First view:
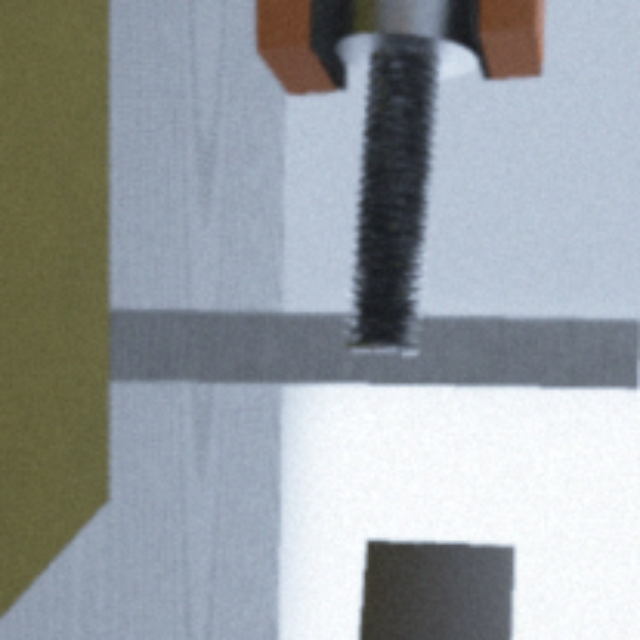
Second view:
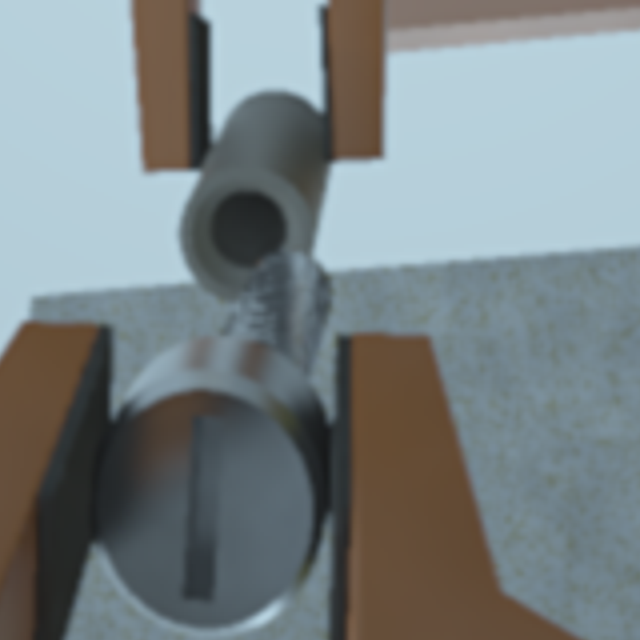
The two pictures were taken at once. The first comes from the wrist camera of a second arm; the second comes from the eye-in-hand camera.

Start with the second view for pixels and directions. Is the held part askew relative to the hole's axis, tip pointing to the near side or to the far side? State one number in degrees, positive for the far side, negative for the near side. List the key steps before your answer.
If it were straight, the held part would be seen about 27° from end-on
It's seen about 20° from end-on
Its back end leans 27 - 20 = 7° to the near side, so its tip points to the far side
Answer: 7
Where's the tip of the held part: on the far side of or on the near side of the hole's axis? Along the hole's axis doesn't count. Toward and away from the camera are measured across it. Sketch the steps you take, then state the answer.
The second view: tip at [290, 293], hole at [246, 236]
The first view: tip at [381, 351], hole at [441, 541]
Let g be the gap along the axis, d the offset away from the second view's camera, and s the offset to the right in the second view
s ≈ 5.7 mm
In the second view it looks 3.1 mm out along the axis: 0.43 g + 0.9 d - 0.04 s = 3.1
In the first view it looks 17.5 mm out along the axis: 1.0 g + 0.01 d + 0.01 s = 17.5
Solving: g = 17.5 mm, d = -4.7 mm
Answer: near side
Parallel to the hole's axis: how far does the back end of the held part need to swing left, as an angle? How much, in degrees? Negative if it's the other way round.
-4
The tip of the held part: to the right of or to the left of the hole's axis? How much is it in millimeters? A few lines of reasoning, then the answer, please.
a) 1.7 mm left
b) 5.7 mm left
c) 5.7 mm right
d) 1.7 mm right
Tip at [290, 293], hole at [246, 236]
Gap along the axis ≈ 17.5 mm
Pushed straight in, it lands at [310, 210]
Its miss has a component of 54.4 px right
Scale that way ≈ 9.54 px/mm
Offset = 54.4 / 9.54 = 5.7 mm
Answer: c
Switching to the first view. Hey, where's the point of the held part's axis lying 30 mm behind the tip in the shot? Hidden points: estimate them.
[405, 66]
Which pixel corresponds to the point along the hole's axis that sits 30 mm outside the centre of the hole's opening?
[458, 240]
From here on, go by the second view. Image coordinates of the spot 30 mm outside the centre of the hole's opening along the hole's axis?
[189, 403]
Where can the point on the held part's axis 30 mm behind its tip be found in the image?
[226, 450]
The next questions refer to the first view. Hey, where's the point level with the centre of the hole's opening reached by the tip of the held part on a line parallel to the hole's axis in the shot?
[365, 538]
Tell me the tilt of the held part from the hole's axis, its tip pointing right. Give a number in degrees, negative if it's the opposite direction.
0
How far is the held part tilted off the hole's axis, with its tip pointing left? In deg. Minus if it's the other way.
0
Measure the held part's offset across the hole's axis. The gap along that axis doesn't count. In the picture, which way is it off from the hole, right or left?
left
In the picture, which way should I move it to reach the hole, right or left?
right
